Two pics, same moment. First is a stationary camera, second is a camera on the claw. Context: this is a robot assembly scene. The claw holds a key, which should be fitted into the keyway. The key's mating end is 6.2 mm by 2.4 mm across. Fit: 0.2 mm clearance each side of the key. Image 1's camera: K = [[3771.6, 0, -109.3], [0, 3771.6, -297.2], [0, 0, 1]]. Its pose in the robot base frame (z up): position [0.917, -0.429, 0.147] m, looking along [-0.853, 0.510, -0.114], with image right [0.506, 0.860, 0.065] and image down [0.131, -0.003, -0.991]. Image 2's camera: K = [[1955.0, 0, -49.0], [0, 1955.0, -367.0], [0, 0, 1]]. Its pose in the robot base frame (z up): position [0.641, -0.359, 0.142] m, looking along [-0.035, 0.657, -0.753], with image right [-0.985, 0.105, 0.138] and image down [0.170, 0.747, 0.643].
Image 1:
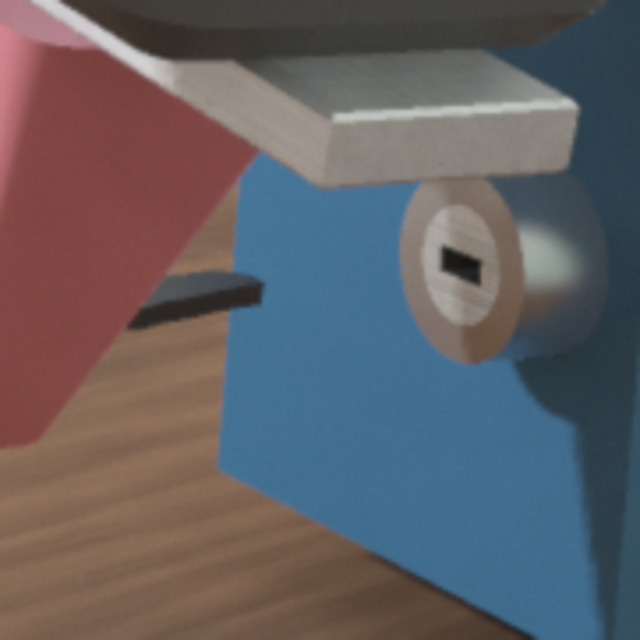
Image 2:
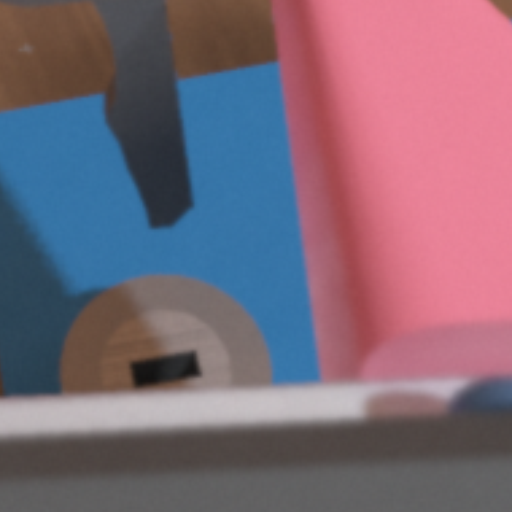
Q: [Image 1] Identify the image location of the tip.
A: (257, 290)
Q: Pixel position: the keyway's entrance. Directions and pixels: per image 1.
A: (460, 265)
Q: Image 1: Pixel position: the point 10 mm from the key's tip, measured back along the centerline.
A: (176, 300)
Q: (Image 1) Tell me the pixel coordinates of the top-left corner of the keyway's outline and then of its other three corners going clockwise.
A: (441, 243), (482, 260), (480, 286), (439, 269)
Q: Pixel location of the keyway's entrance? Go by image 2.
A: (165, 369)
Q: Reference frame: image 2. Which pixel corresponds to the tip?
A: (159, 216)
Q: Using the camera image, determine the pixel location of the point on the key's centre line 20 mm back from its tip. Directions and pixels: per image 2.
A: (137, 80)
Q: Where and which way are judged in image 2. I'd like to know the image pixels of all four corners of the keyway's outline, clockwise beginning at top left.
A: (128, 362), (195, 350), (202, 376), (134, 389)
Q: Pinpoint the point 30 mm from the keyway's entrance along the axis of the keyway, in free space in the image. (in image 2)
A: (153, 192)
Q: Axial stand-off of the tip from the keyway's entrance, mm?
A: 25 mm
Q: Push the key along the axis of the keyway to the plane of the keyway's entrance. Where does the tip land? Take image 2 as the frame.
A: (168, 362)
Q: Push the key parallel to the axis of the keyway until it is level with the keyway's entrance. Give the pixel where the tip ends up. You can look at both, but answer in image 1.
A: (457, 270)
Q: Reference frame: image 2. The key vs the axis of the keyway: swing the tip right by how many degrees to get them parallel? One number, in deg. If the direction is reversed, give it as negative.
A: -3
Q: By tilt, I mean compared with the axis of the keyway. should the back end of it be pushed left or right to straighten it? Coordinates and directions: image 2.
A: right
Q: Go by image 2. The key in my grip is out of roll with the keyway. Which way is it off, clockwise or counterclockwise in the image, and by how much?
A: Clockwise, by 8°.
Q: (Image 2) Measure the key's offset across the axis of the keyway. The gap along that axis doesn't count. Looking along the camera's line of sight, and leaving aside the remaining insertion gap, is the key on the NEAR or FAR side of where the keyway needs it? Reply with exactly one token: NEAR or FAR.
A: FAR
